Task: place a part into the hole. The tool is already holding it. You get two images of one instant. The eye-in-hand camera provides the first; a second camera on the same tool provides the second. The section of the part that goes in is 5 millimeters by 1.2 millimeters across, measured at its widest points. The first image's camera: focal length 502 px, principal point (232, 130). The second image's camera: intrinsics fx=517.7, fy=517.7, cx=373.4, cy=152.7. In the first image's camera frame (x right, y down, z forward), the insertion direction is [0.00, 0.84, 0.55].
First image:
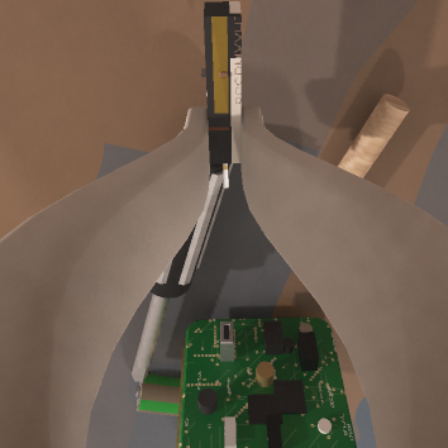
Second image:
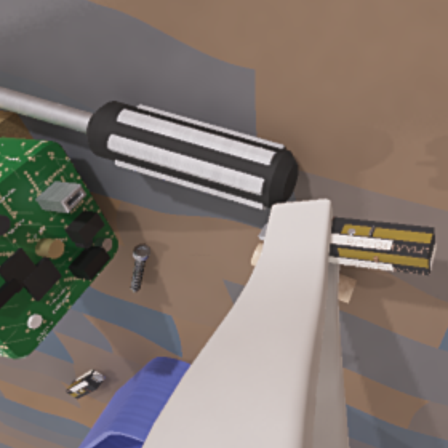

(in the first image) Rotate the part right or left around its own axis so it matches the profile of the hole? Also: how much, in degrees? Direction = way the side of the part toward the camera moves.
0°
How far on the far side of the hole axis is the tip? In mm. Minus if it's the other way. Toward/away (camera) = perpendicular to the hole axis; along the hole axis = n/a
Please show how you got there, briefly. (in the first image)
The first image: tip at (225, 182), hole at (226, 331)
The second image: tip at (262, 231), hole at (75, 198)
Let g be the gap along the axis, d the offset away from the first image's camera, and s the offset to the right in the first image
s ≈ 0.1 mm
In the first image it looks 35.2 mm out along the axis: 0.57 g + 0.82 d = 35.2
In the second image it looks 2.7 mm across the axis (down is positive): -0.74 d + 0.68 s = 2.7
Solving: g = 66.9 mm, d = -3.6 mm
So: -3.6
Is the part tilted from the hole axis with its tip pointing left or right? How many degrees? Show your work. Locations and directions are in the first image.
Tip at (225, 182)
30 mm back along its center line: (223, 77)
If it were straight, that would be at (225, 77)
The difference has a component of 1.3 px left
At about 4.5 px/mm, that's 1.3 / 4.5 = 0.3 mm
Its back end leans asin(0.3 / 30) = 1° that way, so its tip points right
So: right, 1°
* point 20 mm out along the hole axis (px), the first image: (226, 292)
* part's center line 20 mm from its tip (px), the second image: (332, 239)
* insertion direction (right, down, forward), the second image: [-0.95, -0.07, 0.29]
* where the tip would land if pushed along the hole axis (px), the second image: (66, 206)
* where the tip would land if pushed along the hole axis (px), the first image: (227, 341)
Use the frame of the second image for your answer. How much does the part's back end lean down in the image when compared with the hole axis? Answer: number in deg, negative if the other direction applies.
0
